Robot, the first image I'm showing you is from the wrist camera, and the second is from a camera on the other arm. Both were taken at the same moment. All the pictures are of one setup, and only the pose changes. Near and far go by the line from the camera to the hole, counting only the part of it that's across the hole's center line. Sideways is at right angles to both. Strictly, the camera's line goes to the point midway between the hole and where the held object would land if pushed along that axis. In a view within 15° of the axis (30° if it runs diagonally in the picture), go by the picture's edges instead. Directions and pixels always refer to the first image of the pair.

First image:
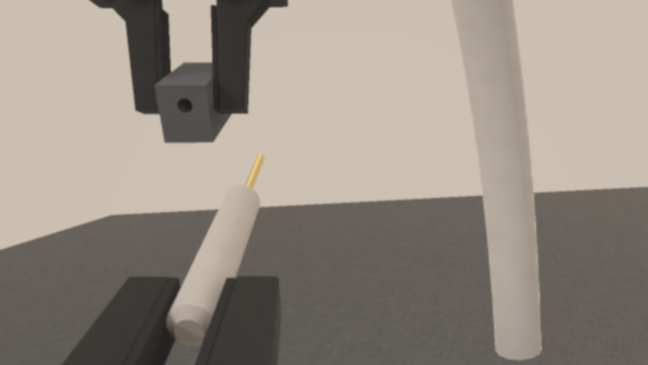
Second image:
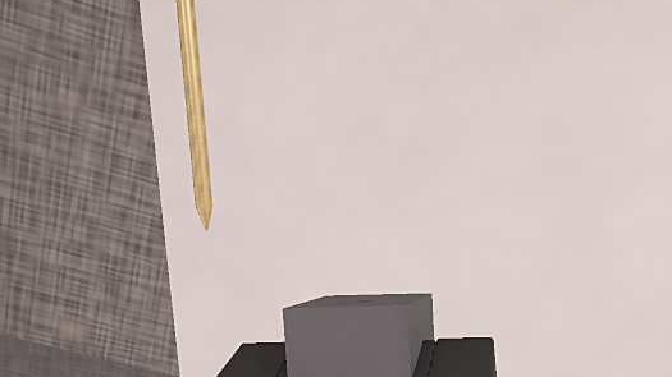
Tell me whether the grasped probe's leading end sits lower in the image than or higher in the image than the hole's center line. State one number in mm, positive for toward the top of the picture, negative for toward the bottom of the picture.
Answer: -13.0
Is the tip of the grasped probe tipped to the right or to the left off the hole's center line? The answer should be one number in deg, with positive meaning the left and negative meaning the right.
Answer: 0
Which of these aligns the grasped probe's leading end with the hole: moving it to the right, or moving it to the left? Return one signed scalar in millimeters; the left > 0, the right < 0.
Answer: 27.1
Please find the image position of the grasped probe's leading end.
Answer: (262, 153)
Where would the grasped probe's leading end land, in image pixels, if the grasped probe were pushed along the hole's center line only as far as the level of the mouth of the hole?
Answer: (266, 142)
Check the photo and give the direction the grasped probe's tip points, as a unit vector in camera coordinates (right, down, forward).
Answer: [0.01, -0.51, 0.86]

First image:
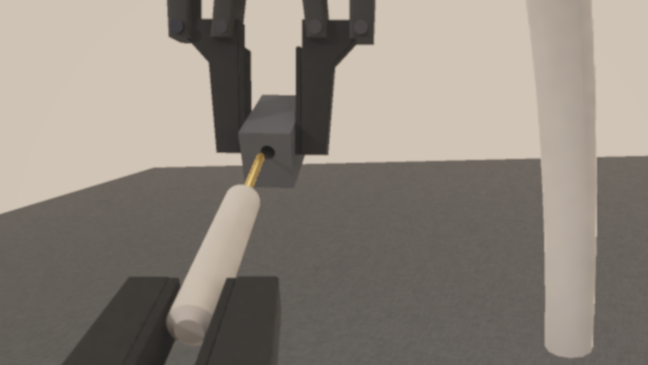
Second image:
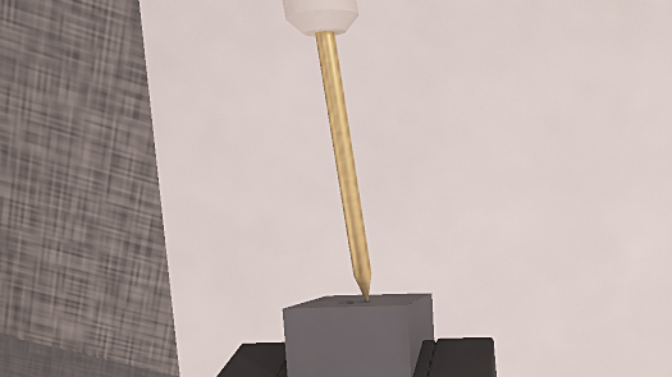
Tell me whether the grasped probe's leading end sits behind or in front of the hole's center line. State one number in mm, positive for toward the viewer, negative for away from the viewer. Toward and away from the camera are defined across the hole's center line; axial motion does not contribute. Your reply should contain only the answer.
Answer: -1.1
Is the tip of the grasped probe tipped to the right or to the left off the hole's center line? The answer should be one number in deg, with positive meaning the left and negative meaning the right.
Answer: 2
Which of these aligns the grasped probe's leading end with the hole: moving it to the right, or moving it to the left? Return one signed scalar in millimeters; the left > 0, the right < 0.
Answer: -1.5
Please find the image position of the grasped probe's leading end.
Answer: (262, 153)
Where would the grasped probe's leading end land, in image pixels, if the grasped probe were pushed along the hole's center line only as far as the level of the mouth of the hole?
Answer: (262, 153)
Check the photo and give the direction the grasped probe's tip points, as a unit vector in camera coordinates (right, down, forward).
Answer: [0.01, -0.51, 0.86]

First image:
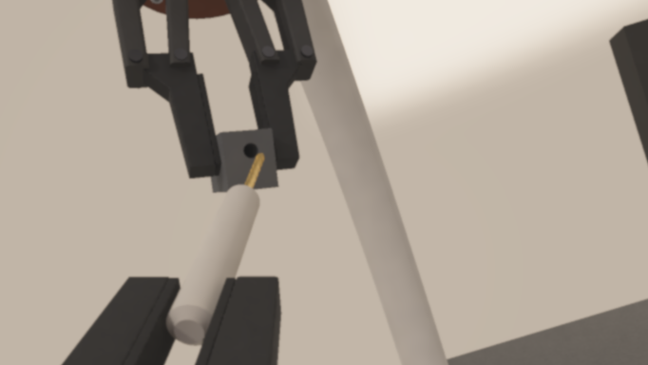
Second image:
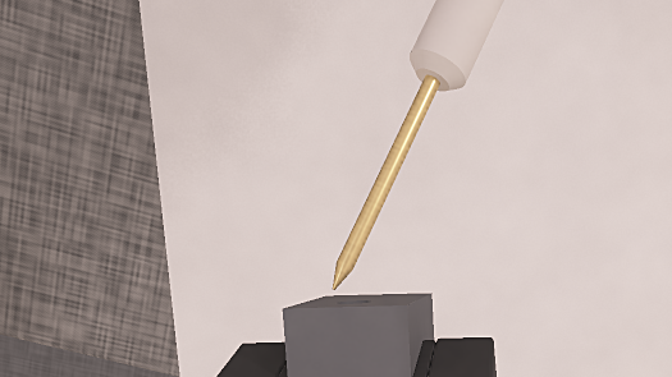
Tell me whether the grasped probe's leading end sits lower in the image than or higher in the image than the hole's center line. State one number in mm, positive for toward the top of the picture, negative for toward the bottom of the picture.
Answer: -0.9
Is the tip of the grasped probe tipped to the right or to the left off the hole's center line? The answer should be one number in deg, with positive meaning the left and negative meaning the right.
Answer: -20
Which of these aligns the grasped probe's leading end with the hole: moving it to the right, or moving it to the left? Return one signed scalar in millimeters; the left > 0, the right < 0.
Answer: 3.4
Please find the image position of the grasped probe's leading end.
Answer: (262, 153)
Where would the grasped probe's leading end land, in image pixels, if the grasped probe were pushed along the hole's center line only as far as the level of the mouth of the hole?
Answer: (260, 153)
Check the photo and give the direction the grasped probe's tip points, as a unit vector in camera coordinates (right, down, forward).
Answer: [0.01, -0.51, 0.86]

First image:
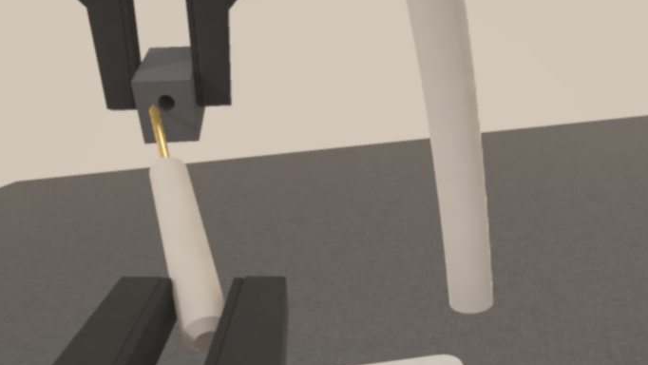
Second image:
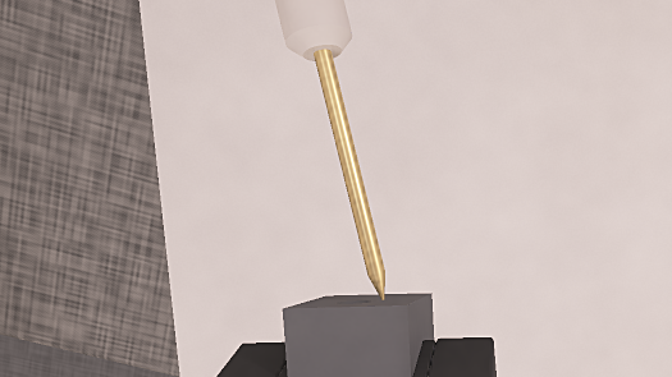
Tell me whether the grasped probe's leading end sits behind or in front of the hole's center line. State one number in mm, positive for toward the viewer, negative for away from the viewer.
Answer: -2.3
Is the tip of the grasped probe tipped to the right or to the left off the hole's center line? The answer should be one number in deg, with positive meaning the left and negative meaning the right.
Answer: 14
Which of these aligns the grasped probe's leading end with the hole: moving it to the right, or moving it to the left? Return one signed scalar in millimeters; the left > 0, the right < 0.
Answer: -3.6
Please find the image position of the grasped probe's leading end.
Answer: (152, 104)
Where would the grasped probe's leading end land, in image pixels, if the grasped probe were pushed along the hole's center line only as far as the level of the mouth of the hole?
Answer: (152, 104)
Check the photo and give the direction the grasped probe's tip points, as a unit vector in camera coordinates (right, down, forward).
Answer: [-0.34, -0.65, 0.68]
